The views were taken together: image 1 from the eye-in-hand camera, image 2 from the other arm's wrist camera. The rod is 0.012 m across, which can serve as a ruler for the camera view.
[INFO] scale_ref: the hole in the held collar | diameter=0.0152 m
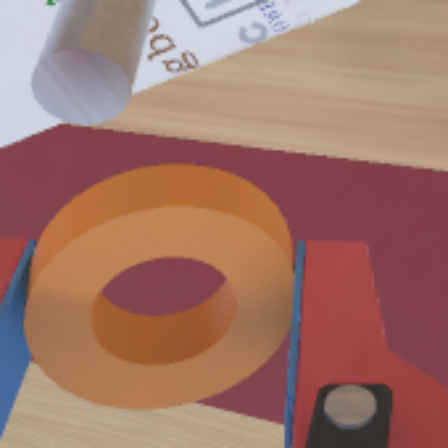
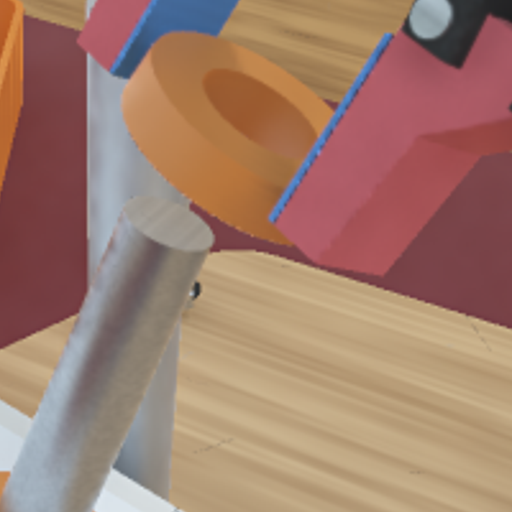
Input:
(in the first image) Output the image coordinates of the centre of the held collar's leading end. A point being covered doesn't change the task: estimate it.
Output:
[164, 264]

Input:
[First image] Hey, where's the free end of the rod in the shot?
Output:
[81, 87]

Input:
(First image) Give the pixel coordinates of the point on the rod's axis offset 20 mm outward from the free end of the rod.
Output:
[38, 214]

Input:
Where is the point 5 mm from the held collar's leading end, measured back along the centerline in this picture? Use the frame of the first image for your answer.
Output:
[164, 298]

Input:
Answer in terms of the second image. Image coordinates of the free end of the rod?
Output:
[169, 222]

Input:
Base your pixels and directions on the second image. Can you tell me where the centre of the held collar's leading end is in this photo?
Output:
[229, 158]

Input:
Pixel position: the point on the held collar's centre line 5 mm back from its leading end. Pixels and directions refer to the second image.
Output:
[252, 125]

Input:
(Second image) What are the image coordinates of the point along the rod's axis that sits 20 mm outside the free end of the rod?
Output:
[228, 86]

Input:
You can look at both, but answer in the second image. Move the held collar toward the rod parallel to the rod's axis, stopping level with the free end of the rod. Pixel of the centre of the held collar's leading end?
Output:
[171, 289]

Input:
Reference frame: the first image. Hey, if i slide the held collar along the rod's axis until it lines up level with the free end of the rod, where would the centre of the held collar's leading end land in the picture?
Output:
[187, 148]

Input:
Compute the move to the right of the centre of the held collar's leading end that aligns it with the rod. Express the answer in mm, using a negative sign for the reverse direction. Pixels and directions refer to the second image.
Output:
-3.4

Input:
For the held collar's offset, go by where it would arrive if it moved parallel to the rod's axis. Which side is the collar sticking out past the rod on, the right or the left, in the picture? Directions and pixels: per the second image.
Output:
right

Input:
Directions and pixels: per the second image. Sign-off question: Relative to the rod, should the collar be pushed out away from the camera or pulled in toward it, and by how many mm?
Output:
Out away from the camera, 15.4 mm

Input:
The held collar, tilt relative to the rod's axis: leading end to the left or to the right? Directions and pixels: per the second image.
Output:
left

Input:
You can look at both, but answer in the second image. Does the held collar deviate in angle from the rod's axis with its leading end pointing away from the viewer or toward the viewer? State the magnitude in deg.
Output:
2° away
